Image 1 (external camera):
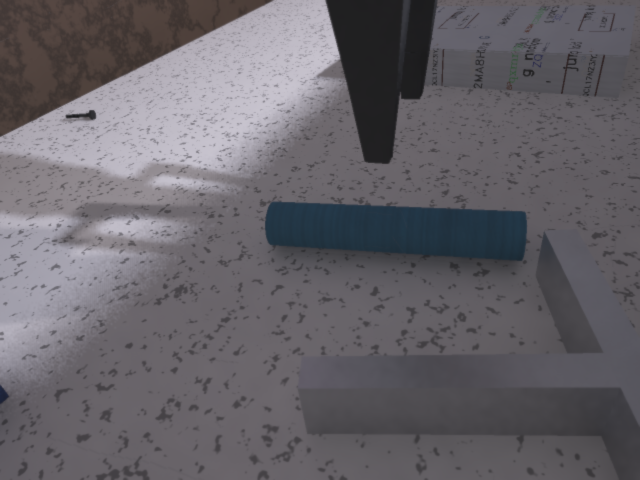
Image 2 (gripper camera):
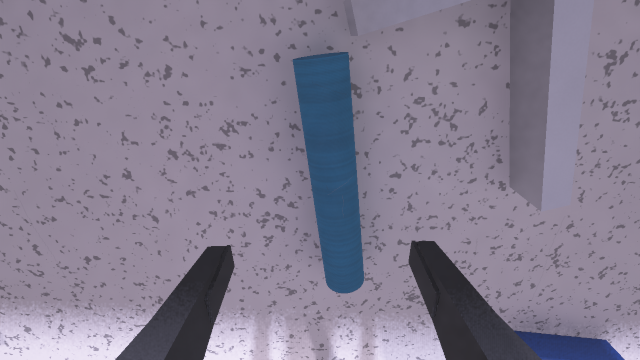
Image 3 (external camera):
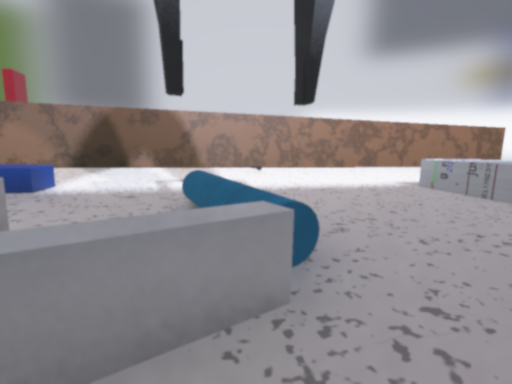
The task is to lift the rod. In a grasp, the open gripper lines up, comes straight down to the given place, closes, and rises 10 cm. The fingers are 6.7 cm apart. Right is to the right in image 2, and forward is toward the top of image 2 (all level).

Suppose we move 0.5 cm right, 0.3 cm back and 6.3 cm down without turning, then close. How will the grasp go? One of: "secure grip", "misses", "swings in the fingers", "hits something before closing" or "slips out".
secure grip

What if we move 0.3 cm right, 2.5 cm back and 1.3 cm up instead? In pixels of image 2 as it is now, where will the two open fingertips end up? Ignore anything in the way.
[240, 330] and [417, 326]

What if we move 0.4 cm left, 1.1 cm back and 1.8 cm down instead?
[236, 247] and [385, 243]

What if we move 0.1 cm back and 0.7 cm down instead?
[237, 245] and [404, 241]

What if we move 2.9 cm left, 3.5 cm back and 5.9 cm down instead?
[217, 234] and [326, 232]
